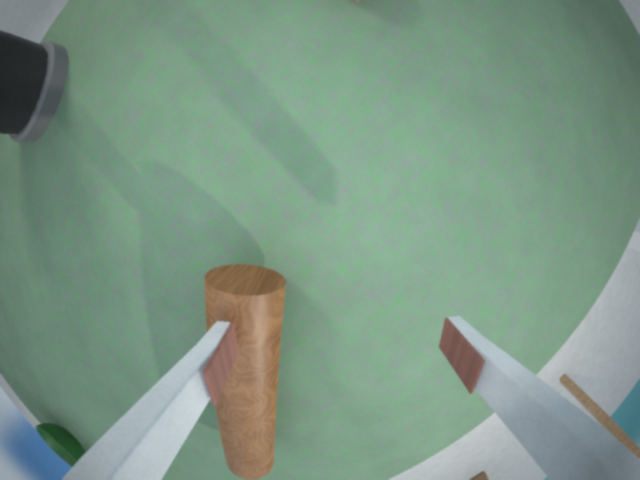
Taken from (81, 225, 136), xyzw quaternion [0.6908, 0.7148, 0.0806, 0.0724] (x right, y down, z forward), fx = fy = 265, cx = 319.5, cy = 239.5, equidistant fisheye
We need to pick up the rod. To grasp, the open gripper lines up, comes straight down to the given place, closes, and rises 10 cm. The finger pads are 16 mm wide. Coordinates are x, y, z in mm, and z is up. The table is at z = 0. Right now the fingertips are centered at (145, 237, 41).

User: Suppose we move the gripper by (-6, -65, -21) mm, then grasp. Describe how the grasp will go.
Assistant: It's held firmly, and lifts cleanly.

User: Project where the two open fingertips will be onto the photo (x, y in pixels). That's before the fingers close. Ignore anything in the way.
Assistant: (141, 293) and (300, 301)

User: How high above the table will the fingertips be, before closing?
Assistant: 20 mm

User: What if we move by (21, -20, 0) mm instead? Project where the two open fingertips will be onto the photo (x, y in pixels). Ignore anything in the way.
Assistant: (203, 368) and (394, 371)

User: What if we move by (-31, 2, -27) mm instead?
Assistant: (250, 254) and (433, 252)

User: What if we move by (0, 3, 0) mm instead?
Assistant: (242, 338) and (446, 331)

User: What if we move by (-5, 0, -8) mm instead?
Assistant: (240, 320) and (436, 315)

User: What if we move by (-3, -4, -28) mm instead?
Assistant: (242, 304) and (415, 302)

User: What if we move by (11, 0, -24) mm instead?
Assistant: (250, 331) and (419, 328)

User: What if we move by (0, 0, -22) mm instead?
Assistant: (248, 314) and (424, 311)
